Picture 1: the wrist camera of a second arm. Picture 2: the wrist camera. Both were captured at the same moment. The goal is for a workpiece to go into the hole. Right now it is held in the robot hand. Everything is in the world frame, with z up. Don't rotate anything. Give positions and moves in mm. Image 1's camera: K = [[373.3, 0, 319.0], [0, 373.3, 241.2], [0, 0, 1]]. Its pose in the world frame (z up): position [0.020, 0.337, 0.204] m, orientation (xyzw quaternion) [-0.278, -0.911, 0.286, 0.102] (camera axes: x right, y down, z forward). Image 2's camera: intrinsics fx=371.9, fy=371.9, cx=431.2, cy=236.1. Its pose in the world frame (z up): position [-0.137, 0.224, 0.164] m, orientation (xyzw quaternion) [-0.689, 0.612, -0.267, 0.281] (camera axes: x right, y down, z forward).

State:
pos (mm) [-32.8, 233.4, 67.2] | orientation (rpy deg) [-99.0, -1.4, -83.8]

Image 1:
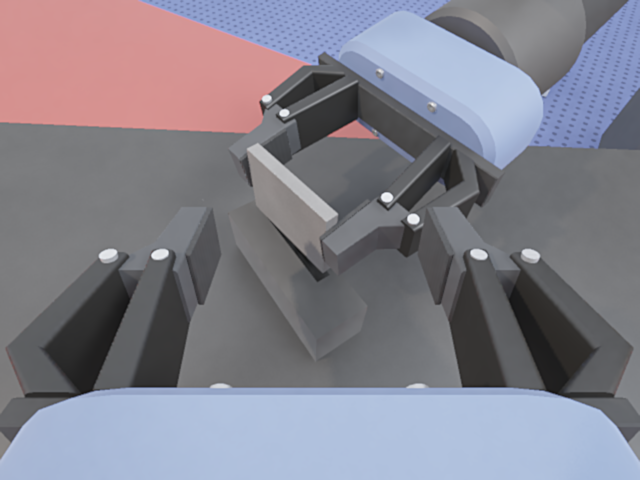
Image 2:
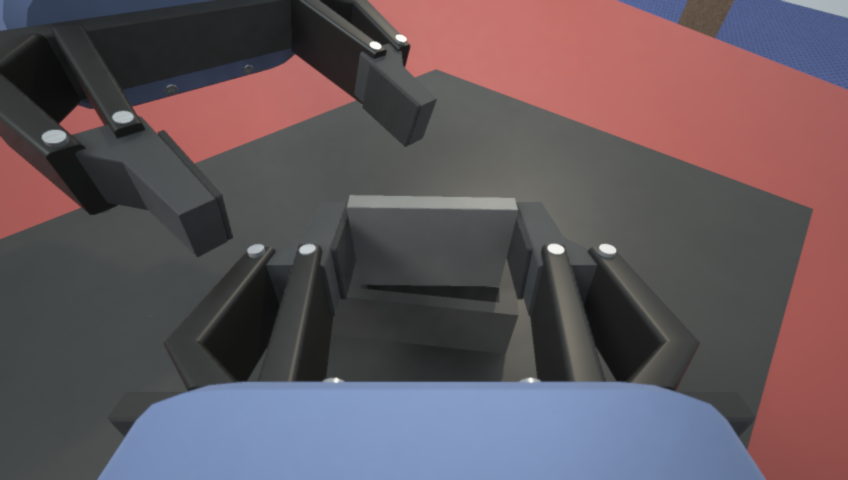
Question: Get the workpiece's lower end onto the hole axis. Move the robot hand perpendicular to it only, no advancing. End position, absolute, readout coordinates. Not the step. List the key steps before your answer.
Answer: Now at [-32.8, 233.4, 67.2]
Move by [-0.3, -0.2, 0.0]
x: -32.8 - 0.3 = -33.1
y: 233.4 - 0.2 = 233.2
z: 67.2 + 0.0 = 67.2
=> [-33.1, 233.2, 67.2]
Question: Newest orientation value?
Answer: [-99.0, -1.4, -83.8]
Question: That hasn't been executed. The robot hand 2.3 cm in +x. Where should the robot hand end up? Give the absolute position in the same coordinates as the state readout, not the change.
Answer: [-9.8, 233.4, 67.2]
